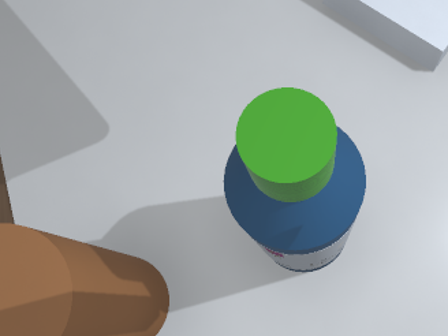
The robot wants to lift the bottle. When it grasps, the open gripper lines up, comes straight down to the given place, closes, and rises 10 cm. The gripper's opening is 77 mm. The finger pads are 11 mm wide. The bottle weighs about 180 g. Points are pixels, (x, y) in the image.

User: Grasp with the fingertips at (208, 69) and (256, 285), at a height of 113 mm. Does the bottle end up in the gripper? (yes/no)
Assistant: no
